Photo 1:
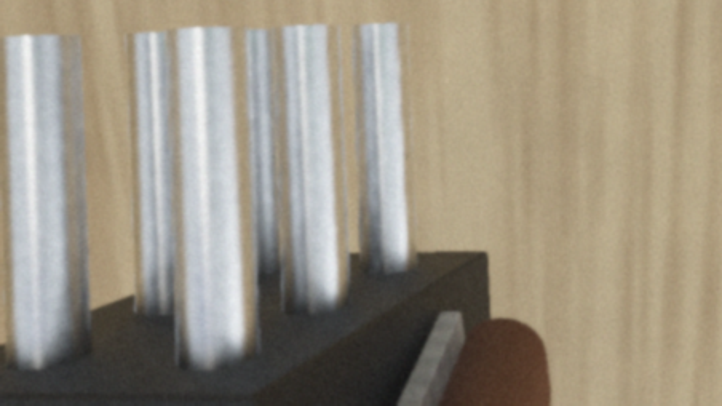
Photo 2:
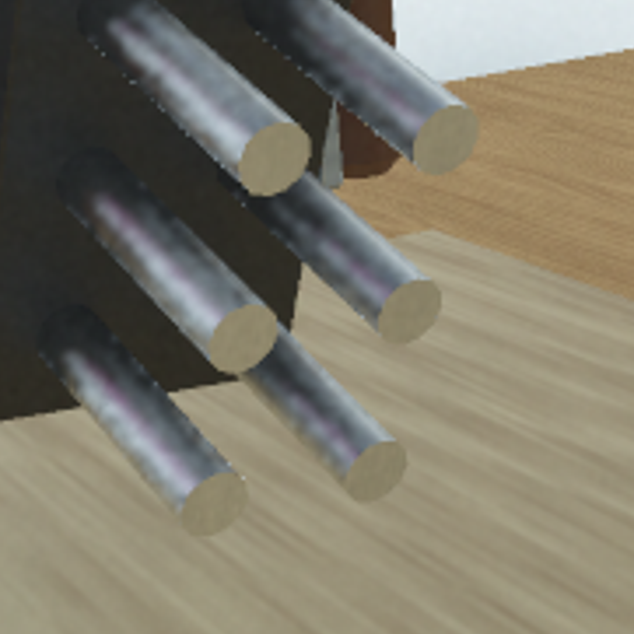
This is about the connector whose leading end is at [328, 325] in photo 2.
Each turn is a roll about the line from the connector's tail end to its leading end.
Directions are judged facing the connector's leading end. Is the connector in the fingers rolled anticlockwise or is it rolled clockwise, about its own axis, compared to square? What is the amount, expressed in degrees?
Clockwise, 6°

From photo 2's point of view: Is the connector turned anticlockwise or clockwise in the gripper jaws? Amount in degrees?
Clockwise, 6°

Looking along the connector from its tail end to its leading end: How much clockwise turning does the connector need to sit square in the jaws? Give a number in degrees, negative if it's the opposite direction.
6
